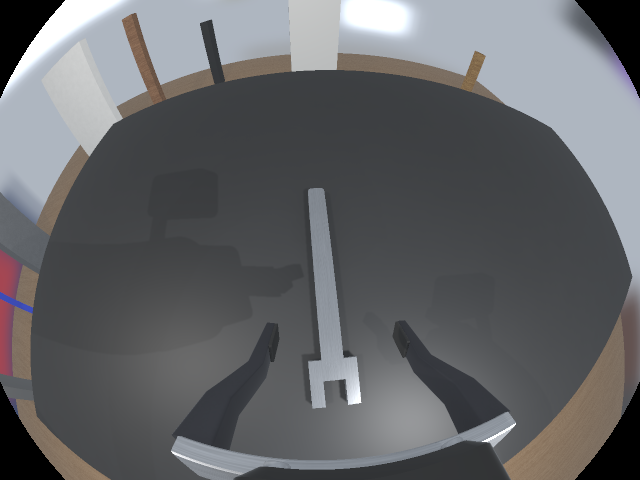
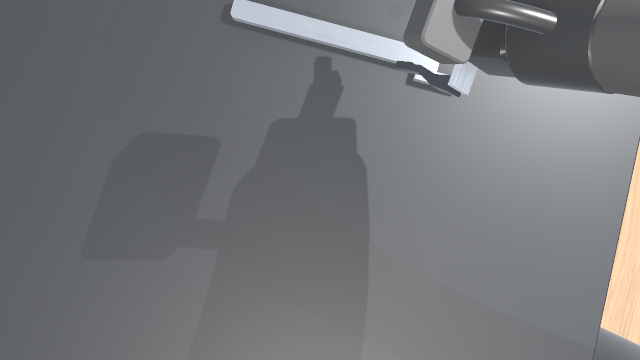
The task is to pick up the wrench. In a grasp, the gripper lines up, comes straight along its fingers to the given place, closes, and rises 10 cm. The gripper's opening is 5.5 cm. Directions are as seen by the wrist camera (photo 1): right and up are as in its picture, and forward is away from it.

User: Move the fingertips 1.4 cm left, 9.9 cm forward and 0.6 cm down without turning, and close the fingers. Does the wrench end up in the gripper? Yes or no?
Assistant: Yes
